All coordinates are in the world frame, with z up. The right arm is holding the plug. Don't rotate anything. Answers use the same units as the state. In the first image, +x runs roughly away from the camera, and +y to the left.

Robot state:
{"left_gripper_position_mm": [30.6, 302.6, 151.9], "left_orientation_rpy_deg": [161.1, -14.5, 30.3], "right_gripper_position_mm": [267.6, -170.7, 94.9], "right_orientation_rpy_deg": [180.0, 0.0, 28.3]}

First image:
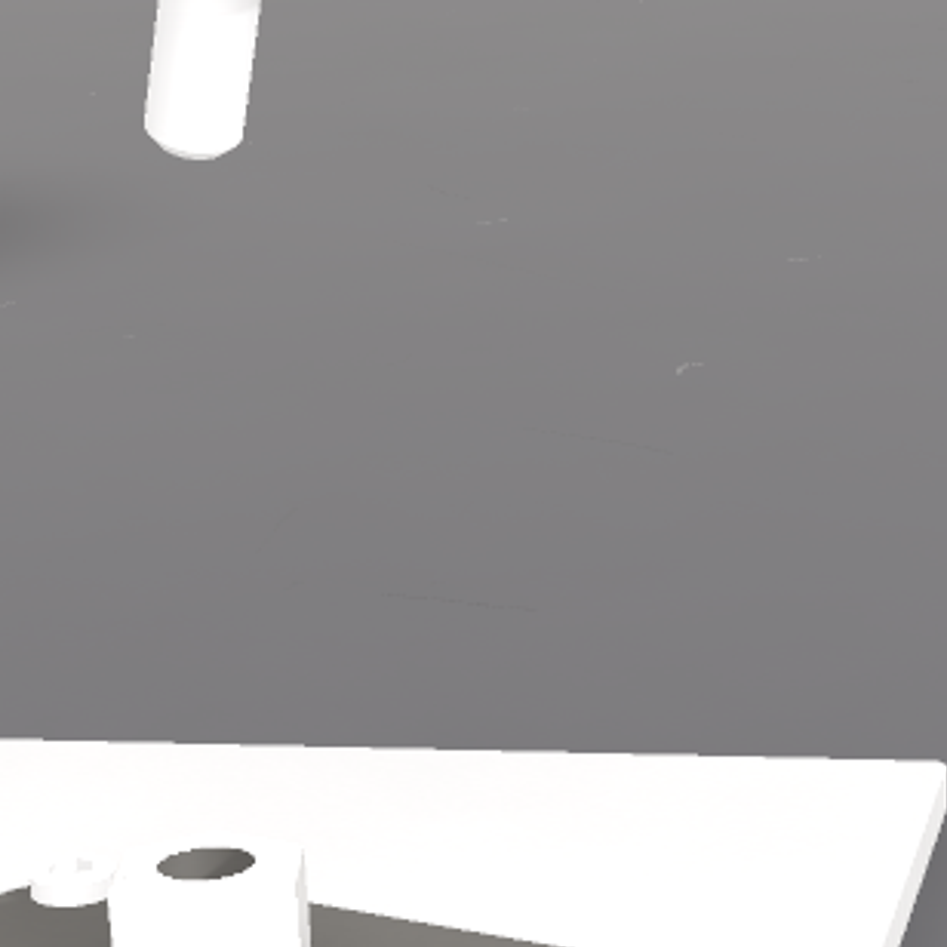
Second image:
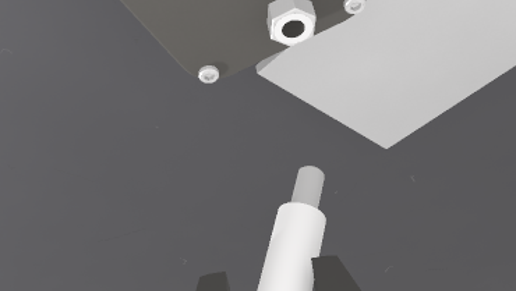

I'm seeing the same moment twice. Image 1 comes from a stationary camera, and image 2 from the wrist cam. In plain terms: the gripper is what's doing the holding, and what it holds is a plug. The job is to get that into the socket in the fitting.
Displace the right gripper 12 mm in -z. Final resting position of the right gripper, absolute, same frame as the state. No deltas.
[267.6, -170.7, 82.9]
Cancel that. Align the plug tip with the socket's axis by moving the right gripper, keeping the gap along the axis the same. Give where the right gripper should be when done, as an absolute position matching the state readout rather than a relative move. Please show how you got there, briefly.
Now at [267.6, -170.7, 94.9]
Move by [2.7, 2.7, 0.0]
x: 267.6 + 2.7 = 270.3
y: -170.7 + 2.7 = -168.0
z: 94.9 + 0.0 = 94.9
Final answer: [270.3, -168.0, 94.9]
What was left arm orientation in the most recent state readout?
[161.1, -14.5, 30.3]
